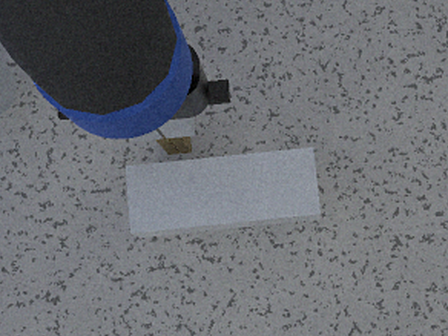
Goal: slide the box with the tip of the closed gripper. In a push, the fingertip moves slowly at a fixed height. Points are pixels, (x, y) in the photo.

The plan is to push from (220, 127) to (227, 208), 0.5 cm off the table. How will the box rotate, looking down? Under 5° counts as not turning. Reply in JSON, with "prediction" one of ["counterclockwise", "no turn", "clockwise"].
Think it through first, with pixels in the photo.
In the photo, it goes mostly down.
The center of mass is at (225, 193).
The push's line passes through the center of mass.
Pushing down, through the center of mass, slides it with almost no turn.
Answer: {"prediction": "no turn"}
